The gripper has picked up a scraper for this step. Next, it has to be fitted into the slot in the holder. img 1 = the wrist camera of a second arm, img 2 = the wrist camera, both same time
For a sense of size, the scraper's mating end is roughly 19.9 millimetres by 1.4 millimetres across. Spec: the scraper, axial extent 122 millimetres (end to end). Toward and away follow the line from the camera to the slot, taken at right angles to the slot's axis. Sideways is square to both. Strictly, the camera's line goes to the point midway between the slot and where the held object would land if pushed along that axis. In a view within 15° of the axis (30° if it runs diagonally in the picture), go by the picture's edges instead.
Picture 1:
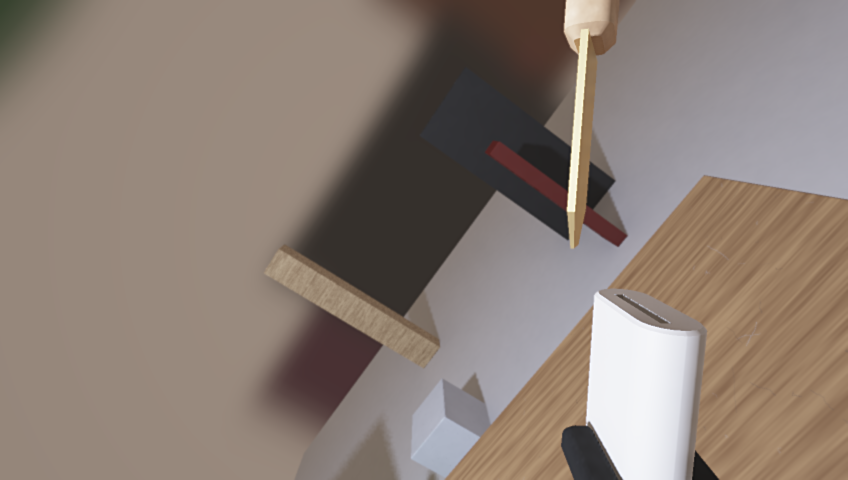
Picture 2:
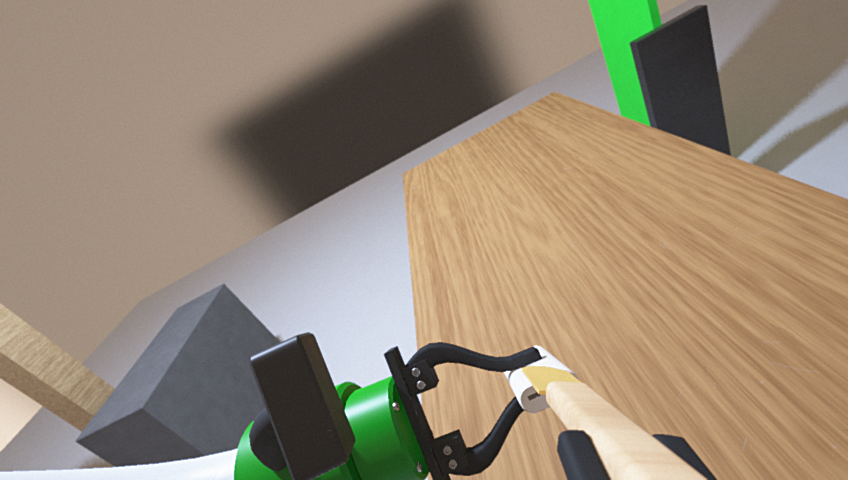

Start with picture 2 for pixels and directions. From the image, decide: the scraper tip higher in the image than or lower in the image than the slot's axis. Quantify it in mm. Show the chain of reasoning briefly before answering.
Leading end at [539, 366], slot at [547, 390]
Gap along the axis ≈ 13.6 mm
Pushed straight in, it lands at [534, 360]
Its miss has a component of 29.1 px toward the top of the picture
Scale that way ≈ 2.07 px/mm
Offset = 29.1 / 2.07 = 14.1 mm
Answer: higher, 14.1 mm
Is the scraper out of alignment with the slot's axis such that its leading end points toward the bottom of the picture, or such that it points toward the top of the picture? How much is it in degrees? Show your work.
Leading end at [539, 366]
50 mm back along its center line: [573, 400]
If it were straight, that would be at [568, 398]
The difference has a component of 2.3 px toward the bottom of the picture
At about 3.03 px/mm, that's 2.3 / 3.03 = 0.8 mm
Its back end leans asin(0.8 / 50) = 1° that way, so its leading end points toward the top of the picture
Answer: up, 1°
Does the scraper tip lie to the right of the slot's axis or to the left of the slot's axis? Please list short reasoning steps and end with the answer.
Leading end at [539, 366], slot at [547, 390]
Gap along the axis ≈ 13.6 mm
Pushed straight in, it lands at [534, 360]
Its miss has a component of 12.4 px to the left
Scale that way ≈ 2.04 px/mm
Offset = 12.4 / 2.04 = 6.1 mm
Answer: left
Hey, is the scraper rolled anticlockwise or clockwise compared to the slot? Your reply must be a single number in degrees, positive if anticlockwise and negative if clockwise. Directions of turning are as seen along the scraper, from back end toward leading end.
-26
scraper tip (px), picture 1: [574, 246]
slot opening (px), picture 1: [639, 307]
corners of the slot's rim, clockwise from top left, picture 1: [614, 294], [623, 294], [671, 323], [660, 323]
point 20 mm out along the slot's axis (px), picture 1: [646, 218]
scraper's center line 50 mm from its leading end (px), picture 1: [593, 8]
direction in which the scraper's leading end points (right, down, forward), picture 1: [-0.04, 0.99, 0.11]
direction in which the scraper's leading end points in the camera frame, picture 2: [0.04, 0.10, 0.99]
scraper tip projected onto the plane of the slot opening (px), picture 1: [571, 305]
